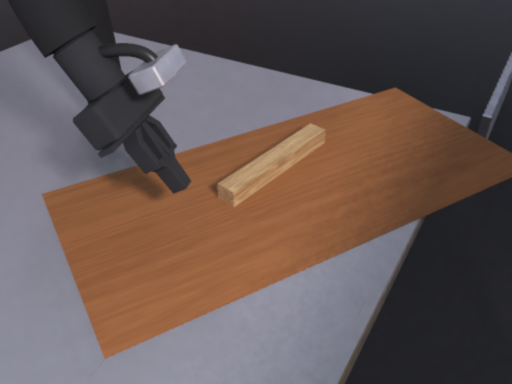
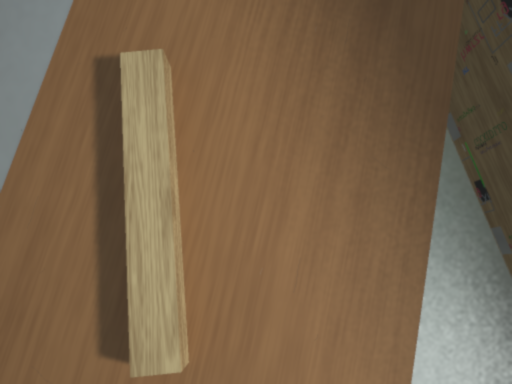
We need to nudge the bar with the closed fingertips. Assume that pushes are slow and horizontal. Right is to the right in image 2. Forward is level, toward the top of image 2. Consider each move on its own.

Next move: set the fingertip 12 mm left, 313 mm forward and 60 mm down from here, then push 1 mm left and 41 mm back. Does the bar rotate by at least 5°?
No

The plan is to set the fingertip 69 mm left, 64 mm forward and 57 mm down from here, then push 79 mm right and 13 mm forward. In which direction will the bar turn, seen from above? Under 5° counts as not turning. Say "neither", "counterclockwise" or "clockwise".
counterclockwise

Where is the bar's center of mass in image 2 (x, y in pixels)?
[153, 201]

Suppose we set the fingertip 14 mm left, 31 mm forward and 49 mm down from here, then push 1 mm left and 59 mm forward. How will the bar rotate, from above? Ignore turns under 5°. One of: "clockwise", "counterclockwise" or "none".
none

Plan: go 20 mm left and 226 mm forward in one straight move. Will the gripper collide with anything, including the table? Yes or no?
No

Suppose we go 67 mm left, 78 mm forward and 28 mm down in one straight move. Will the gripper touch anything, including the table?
No.

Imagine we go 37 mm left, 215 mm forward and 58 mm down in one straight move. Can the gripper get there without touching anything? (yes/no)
no
